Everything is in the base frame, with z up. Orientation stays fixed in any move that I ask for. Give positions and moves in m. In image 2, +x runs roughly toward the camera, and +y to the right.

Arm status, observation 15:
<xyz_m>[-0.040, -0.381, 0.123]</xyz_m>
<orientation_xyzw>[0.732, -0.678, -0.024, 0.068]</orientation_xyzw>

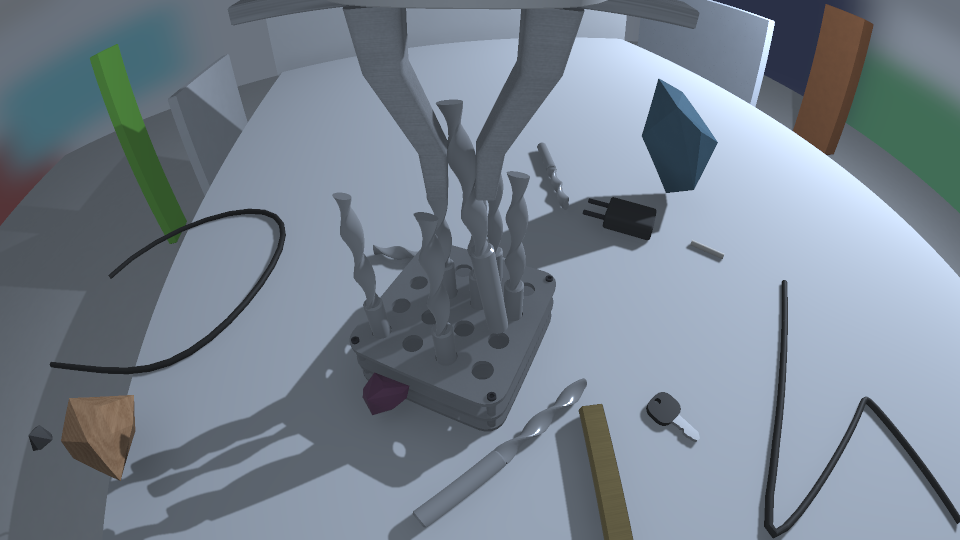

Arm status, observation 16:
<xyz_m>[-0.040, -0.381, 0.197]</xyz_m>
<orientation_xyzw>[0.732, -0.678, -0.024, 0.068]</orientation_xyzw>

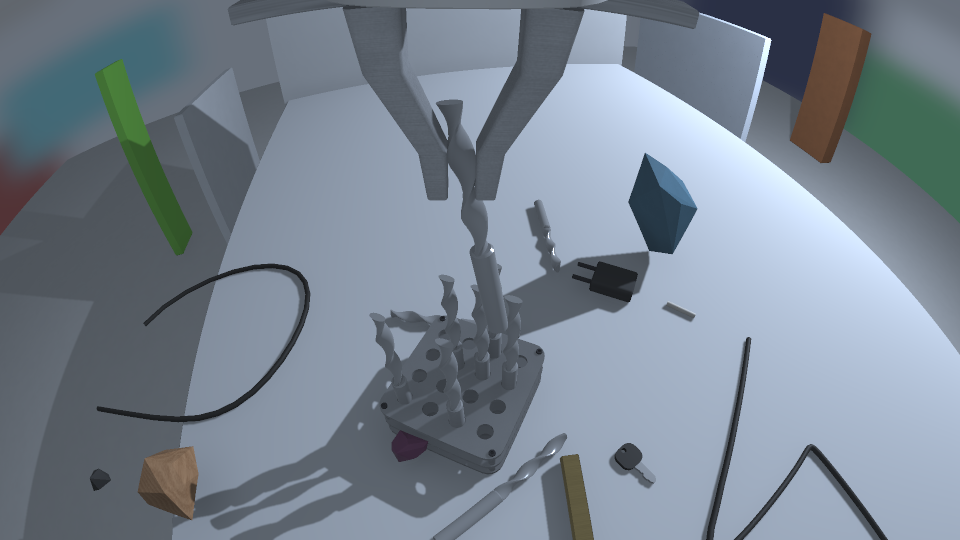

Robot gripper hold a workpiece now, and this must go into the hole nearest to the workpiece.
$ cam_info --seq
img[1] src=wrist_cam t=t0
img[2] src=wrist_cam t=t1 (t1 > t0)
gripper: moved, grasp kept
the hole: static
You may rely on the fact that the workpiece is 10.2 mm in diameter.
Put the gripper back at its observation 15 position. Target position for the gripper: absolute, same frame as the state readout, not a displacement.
[-0.040, -0.381, 0.123]
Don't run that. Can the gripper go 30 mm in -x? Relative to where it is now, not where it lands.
[-0.030, 0.000, 0.000]
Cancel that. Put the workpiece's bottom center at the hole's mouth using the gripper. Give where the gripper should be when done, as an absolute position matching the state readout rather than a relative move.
[-0.040, -0.381, 0.111]
